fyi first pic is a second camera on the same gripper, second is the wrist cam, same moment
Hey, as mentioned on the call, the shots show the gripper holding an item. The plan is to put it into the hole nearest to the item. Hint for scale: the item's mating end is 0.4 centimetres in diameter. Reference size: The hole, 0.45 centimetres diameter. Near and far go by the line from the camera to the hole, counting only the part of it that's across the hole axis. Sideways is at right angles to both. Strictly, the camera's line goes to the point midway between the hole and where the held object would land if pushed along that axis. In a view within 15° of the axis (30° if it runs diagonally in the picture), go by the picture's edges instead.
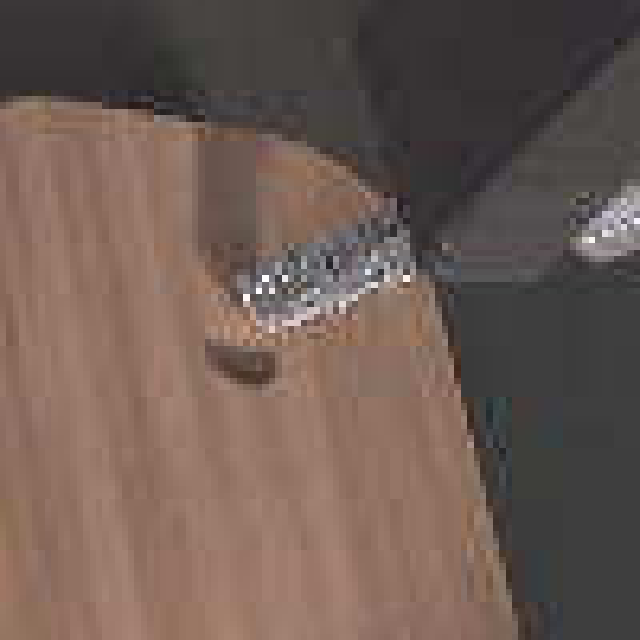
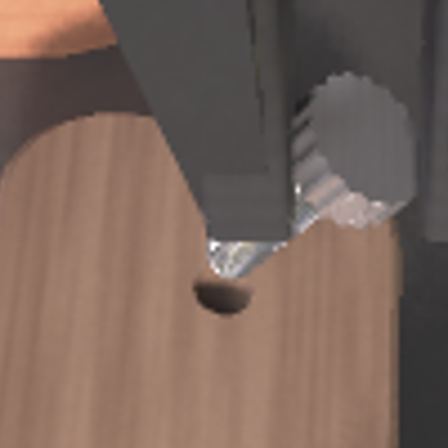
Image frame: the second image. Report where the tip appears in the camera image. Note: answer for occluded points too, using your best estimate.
(227, 256)

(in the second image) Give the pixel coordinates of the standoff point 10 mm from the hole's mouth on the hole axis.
(239, 212)

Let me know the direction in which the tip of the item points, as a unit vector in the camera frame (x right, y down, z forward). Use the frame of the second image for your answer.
[-0.58, 0.27, 0.77]

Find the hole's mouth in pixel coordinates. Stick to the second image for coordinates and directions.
(223, 289)

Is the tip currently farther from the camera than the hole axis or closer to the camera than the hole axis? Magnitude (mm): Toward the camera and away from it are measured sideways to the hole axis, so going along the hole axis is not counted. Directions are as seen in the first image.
farther, 1.1 mm

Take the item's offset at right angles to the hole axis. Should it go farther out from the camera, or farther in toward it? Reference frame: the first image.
Farther in toward the camera, 1.1 mm.

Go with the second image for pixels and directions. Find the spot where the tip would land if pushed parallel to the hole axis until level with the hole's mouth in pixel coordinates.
(224, 271)

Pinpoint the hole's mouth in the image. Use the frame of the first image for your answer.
(241, 350)

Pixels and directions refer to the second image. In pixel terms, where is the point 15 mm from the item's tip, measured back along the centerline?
(340, 162)

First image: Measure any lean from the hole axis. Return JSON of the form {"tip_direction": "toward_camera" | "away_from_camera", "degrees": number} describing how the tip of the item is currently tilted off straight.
{"tip_direction": "toward_camera", "degrees": 17}

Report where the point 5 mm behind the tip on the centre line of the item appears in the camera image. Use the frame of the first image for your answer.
(354, 261)

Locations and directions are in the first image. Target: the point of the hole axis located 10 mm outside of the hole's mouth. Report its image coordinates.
(371, 239)

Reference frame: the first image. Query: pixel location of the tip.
(259, 302)

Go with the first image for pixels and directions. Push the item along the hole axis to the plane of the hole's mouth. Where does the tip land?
(235, 323)

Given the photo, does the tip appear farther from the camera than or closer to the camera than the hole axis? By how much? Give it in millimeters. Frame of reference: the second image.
farther, 1.6 mm

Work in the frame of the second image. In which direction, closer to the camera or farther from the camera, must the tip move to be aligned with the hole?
closer
